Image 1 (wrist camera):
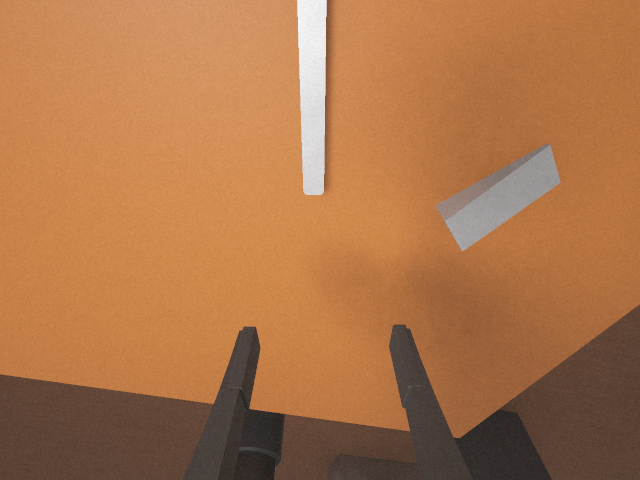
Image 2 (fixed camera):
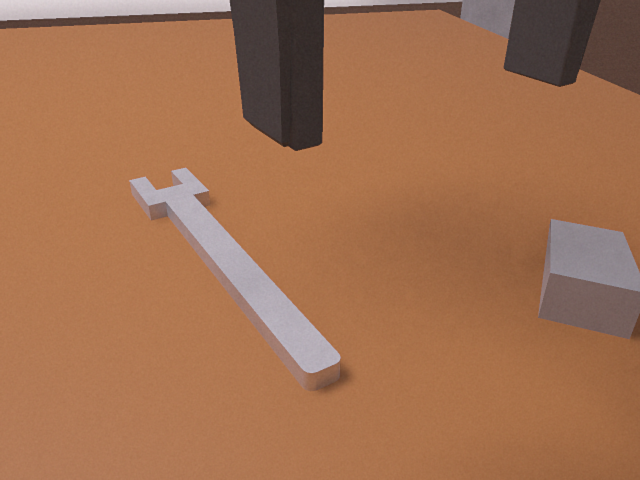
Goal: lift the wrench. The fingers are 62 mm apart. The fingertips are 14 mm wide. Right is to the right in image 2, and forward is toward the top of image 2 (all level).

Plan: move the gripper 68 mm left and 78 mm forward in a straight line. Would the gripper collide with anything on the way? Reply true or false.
false
